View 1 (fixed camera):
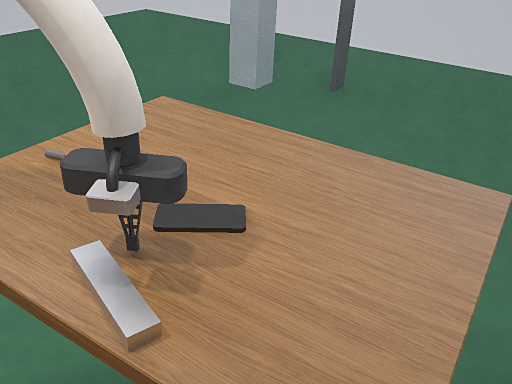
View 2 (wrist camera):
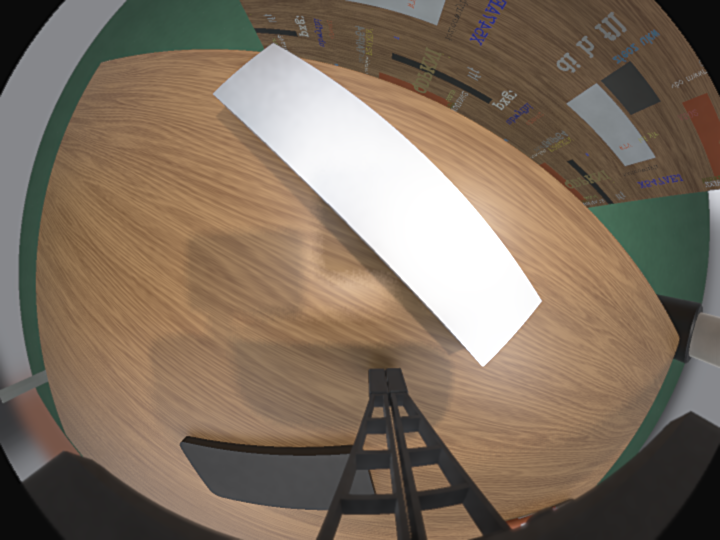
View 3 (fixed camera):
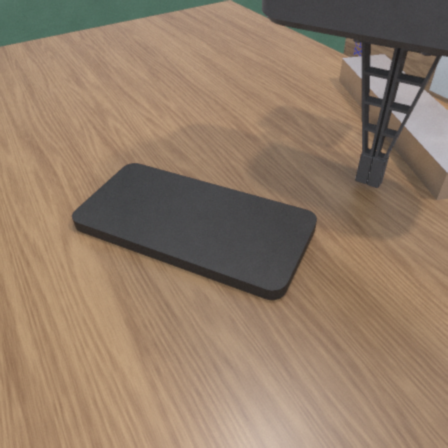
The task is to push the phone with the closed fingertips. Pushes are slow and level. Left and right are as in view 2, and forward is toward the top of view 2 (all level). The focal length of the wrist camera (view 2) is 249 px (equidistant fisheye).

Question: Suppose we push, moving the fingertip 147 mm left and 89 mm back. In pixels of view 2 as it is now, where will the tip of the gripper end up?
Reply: (187, 450)

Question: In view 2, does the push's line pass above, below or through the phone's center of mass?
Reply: Above it

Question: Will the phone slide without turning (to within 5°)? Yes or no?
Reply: No

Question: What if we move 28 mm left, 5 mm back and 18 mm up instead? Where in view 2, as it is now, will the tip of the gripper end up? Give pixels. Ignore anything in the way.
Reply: (323, 402)

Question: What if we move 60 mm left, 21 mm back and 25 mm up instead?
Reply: (257, 431)
